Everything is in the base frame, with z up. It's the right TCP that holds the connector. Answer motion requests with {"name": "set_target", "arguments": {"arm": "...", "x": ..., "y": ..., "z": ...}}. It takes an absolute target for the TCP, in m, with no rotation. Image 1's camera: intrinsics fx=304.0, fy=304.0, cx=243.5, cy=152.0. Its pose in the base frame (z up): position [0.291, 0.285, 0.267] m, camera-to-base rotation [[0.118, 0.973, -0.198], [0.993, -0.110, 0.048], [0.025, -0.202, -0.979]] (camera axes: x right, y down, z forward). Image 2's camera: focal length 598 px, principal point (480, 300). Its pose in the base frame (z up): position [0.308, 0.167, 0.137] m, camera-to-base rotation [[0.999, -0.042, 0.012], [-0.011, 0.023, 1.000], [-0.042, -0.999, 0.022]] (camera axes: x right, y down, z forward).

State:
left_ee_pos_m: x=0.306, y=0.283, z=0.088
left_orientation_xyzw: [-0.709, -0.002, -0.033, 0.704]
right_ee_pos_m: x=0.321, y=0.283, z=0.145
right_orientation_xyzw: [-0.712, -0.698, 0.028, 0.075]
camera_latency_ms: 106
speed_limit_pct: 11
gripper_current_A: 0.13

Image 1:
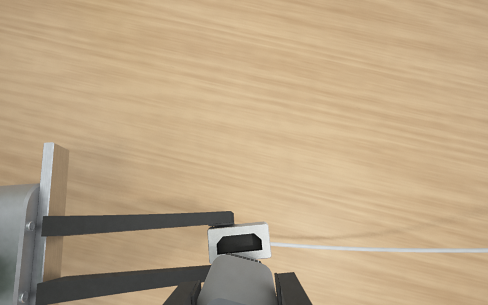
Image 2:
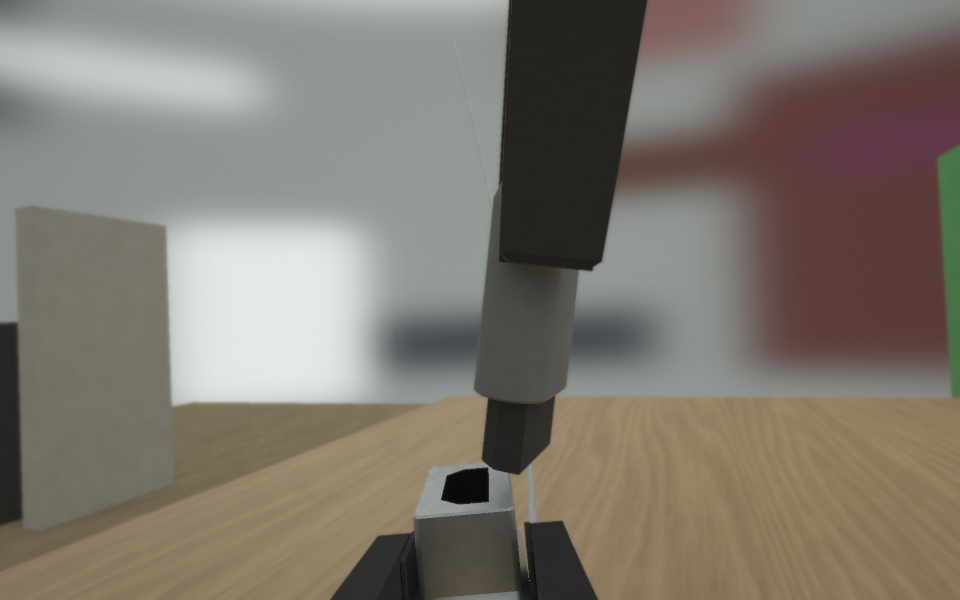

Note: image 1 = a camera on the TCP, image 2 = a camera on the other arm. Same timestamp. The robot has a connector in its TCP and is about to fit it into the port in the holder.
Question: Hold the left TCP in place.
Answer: {"name": "set_target", "arguments": {"arm": "left", "x": 0.306, "y": 0.283, "z": 0.088}}

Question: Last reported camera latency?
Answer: 106 ms

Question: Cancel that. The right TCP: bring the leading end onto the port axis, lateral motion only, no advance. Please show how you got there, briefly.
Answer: Now at x=0.321, y=0.283, z=0.145
Move by x=-0.010, y=0.000, z=-0.001
x: 0.321 - 0.010 = 0.311
y: 0.283 + 0.000 = 0.283
z: 0.145 - 0.001 = 0.144
Answer: {"name": "set_target", "arguments": {"arm": "right", "x": 0.311, "y": 0.283, "z": 0.144}}
